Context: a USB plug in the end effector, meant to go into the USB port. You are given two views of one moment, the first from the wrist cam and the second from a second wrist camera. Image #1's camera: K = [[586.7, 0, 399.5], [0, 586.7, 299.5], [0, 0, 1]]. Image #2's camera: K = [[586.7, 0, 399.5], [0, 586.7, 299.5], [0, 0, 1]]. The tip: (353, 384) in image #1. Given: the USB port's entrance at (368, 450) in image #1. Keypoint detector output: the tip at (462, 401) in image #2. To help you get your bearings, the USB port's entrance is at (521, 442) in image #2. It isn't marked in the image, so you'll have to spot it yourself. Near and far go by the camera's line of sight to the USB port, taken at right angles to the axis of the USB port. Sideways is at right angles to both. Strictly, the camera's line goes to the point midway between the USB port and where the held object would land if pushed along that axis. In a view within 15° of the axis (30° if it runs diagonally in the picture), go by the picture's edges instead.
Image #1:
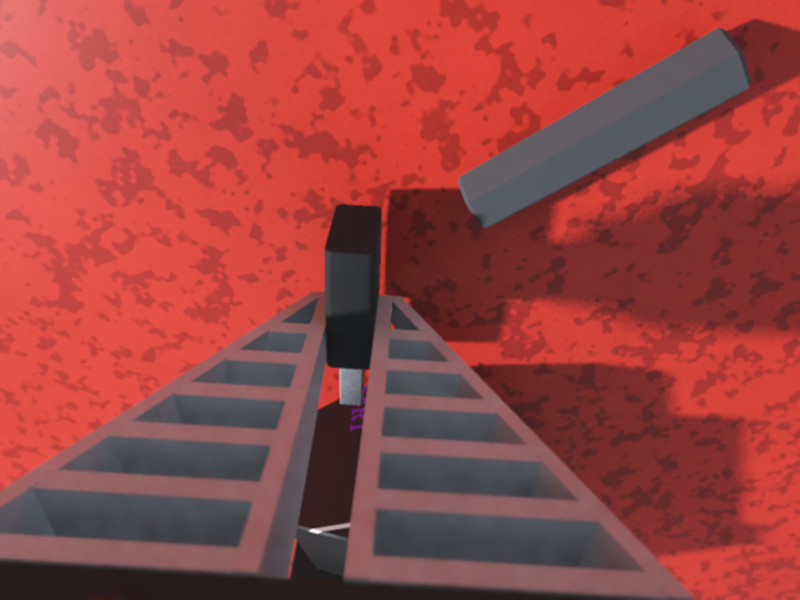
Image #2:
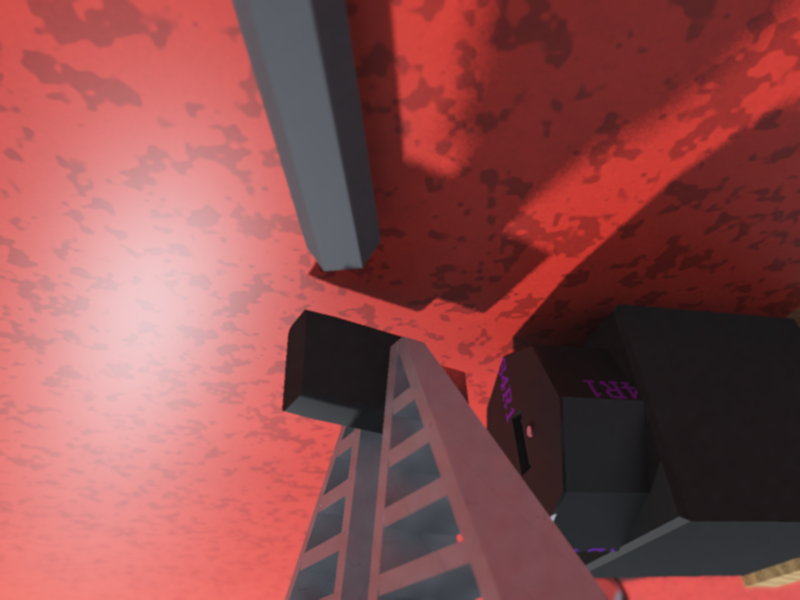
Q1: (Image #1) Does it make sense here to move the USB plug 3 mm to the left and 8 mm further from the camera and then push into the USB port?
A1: Not yet. That move goes the wrong way. Swing the USB plug's tail end 19 degrees to the left and 8 degrees further from the camera, pivoting on its tip. Shift the USB plug 3 mm to the left and 8 mm nearer to the camera. Then slide it straight in.
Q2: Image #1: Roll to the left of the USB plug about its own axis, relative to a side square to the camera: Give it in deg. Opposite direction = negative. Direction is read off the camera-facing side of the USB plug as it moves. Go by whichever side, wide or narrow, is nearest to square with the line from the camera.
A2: +5
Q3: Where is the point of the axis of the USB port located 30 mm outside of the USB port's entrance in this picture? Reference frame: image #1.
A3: (314, 344)
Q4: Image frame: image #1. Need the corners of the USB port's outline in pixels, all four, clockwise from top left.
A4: (360, 430), (381, 426), (378, 473), (355, 477)
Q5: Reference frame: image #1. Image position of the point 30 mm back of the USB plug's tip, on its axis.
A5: (354, 263)
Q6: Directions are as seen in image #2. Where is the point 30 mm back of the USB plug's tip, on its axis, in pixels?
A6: (331, 368)
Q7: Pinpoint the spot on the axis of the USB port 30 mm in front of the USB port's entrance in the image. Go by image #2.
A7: (373, 437)
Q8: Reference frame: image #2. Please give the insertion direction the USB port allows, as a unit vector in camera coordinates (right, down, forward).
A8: [0.98, 0.08, 0.19]
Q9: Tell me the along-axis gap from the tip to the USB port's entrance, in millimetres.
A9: 11 mm
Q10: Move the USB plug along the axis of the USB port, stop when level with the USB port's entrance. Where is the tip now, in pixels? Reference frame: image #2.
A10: (513, 404)
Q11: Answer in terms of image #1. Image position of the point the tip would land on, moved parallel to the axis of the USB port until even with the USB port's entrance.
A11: (371, 420)
